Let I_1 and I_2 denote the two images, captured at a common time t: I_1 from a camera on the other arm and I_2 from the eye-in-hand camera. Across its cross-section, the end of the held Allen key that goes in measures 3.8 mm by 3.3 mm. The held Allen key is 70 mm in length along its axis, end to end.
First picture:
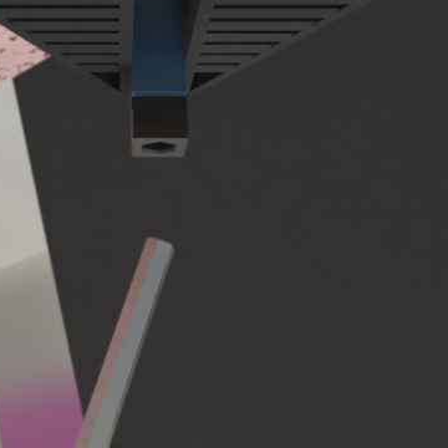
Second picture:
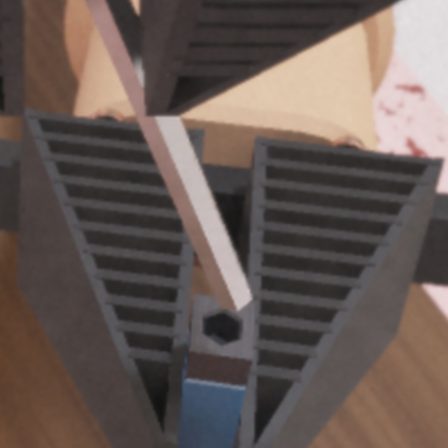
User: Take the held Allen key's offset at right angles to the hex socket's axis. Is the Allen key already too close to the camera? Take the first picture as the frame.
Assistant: No
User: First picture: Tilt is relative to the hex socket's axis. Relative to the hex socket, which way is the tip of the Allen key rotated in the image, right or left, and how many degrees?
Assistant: Right, 20.2 degrees
